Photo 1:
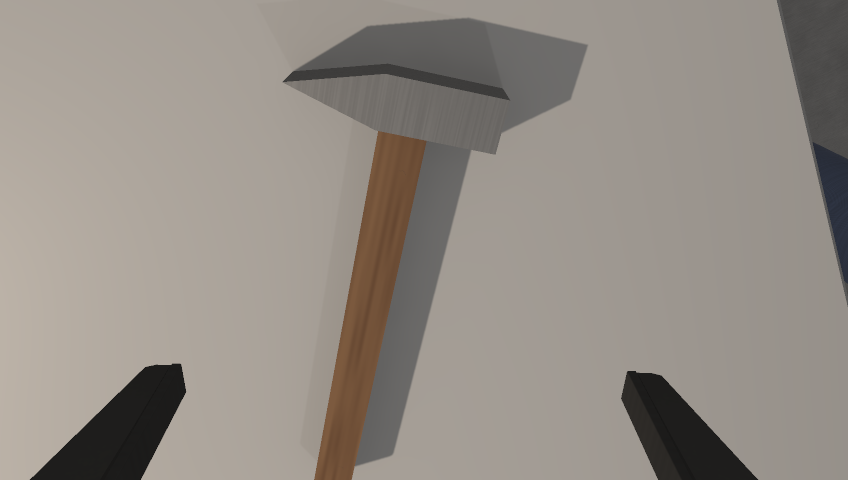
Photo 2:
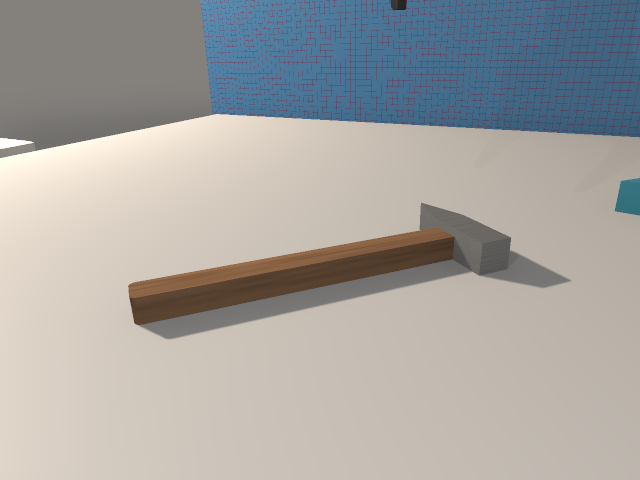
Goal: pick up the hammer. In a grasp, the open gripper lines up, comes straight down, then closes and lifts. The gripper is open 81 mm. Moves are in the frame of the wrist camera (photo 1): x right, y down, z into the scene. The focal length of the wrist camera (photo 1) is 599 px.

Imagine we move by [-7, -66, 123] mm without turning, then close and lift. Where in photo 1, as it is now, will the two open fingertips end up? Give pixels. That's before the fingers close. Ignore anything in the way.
[293, 135] and [501, 140]

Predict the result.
It's held firmly, and lifts cleanly.
